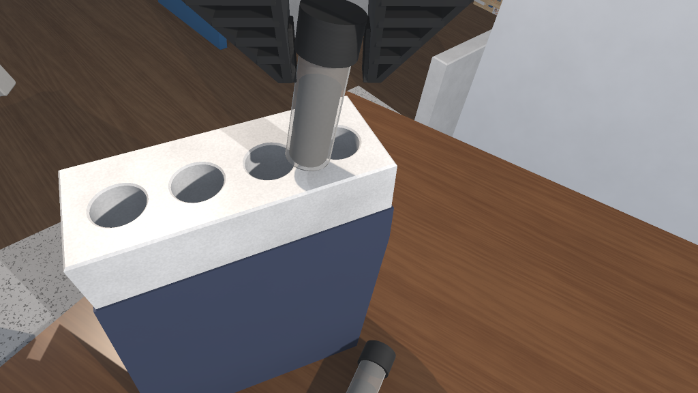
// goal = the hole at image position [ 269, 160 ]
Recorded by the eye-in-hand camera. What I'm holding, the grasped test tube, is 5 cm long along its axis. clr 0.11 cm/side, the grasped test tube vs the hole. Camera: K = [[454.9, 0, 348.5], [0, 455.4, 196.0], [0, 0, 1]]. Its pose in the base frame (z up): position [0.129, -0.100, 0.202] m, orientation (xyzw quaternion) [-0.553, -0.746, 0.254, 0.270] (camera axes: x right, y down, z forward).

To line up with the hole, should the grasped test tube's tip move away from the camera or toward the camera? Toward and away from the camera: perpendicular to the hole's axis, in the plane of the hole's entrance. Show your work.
Tip at (307, 158), hole at (269, 160)
Gap along the axis ≈ 4.6 mm
Pushed straight in, it lands at (308, 167)
Its miss has a component of 10.8 px toward the camera
Scale that way ≈ 2.07 px/mm
Offset = 10.8 / 2.07 = 5.2 mm
=> away
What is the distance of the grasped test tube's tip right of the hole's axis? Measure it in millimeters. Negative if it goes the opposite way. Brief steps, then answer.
Tip at (307, 158), hole at (269, 160)
Gap along the axis ≈ 4.6 mm
Pushed straight in, it lands at (308, 167)
Its miss has a component of 37.4 px right
Scale that way ≈ 2.93 px/mm
Offset = 37.4 / 2.93 = 12.8 mm
=> 12.8
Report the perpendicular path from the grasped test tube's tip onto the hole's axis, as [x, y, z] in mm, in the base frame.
[0.3, -13.7, -1.2]
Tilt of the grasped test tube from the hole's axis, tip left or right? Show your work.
Tip at (307, 158)
50 mm back along its center line: (334, 10)
If it were straight, that would be at (297, 15)
The difference has a component of 37.8 px right
At about 3.89 px/mm, that's 37.8 / 3.89 = 9.7 mm
Its rear end leans asin(9.7 / 50) = 11° that way, so its tip points left
=> left
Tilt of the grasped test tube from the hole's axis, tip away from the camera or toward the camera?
toward
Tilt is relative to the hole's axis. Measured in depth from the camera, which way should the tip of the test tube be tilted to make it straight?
Away from the camera
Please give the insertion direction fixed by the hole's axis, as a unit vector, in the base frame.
[-0.07, 0.09, -0.99]
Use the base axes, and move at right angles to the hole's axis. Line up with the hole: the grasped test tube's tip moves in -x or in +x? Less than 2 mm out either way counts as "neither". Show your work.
Move right ≈ -12.8 mm, along [-0.40, 0.91, 0.11]
Move away from the camera ≈ 5.2 mm, along [-0.91, -0.40, 0.03]
x: -12.8 × -0.4 + 5.2 × -0.91 = 0.4 mm
=> neither
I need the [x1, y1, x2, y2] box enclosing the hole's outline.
[244, 143, 294, 178]
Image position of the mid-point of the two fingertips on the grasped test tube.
(329, 75)
